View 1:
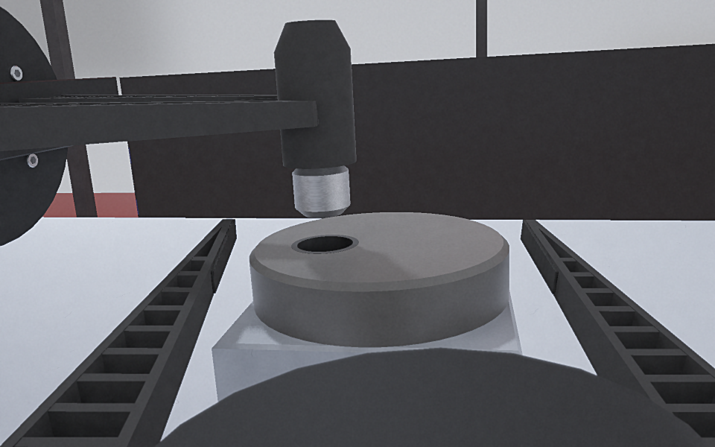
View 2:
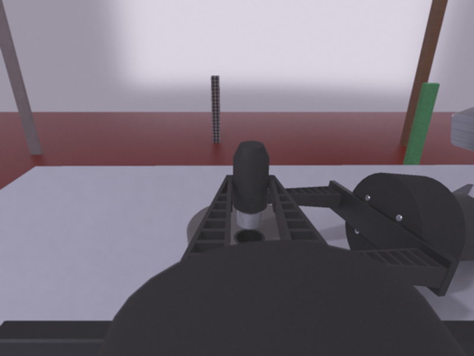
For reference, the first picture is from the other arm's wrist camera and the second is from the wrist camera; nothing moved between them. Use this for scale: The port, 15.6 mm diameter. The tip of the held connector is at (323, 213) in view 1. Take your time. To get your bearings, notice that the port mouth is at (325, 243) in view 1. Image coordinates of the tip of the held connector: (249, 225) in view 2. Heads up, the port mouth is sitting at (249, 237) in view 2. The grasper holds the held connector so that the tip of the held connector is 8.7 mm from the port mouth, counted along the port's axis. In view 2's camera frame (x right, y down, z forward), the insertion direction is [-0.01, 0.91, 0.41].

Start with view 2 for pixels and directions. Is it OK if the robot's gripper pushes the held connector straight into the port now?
Yes. It's lined up and straight, so slide it straight in.
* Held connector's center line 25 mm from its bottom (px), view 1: (317, 121)
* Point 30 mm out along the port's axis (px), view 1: (317, 135)
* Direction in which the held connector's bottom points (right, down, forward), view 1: [0.05, 0.97, 0.25]
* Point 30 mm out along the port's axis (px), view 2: (250, 193)
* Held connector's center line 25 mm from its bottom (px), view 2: (250, 187)
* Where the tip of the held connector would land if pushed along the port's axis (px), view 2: (249, 237)
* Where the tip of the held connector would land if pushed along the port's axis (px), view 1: (325, 243)
